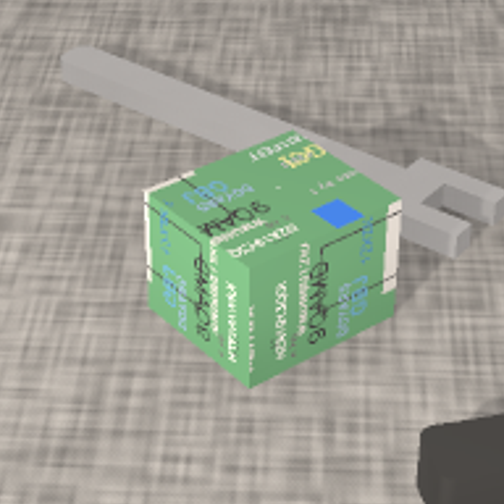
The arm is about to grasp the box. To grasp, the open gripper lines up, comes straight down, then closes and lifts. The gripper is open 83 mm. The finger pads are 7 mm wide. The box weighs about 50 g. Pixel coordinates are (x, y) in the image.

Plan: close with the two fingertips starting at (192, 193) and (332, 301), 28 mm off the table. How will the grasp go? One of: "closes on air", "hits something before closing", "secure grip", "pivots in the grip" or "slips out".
secure grip
